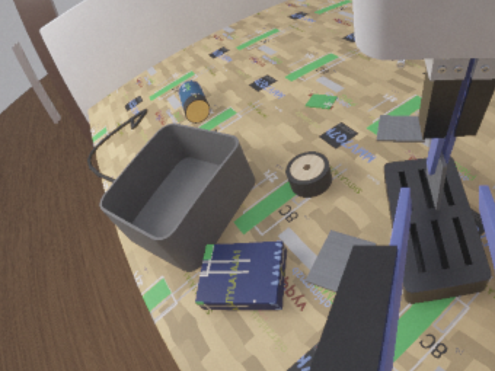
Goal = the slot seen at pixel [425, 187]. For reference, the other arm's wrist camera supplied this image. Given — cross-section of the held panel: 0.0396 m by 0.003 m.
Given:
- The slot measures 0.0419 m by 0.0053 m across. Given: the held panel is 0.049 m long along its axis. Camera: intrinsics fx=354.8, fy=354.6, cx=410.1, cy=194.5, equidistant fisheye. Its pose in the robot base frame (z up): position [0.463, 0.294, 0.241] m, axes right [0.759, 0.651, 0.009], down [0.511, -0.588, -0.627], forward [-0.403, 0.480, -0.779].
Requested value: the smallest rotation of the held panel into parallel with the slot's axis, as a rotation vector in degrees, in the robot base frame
[1, -2, 0]
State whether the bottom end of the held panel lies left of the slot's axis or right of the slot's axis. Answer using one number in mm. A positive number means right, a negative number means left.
5.7
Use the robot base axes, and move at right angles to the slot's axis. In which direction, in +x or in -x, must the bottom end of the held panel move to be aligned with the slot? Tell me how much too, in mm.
-x, 6.8 mm
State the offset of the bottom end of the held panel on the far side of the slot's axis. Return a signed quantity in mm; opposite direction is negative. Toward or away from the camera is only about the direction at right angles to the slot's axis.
-3.8
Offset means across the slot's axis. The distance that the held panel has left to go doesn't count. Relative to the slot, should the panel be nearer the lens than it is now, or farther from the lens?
Farther
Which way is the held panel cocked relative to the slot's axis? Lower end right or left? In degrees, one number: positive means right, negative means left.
-2
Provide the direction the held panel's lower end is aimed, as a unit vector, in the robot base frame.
[-0.03, -0.01, -1.00]
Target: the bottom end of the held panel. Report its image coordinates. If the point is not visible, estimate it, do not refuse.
(432, 190)
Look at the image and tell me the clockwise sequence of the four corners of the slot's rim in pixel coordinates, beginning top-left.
(417, 169), (424, 168), (434, 207), (427, 208)
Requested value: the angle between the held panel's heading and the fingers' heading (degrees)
14°
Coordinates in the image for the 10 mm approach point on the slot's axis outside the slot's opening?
(426, 179)
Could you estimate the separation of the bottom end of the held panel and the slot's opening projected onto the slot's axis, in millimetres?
2.3 mm
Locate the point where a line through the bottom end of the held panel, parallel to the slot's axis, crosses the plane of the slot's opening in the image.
(432, 192)
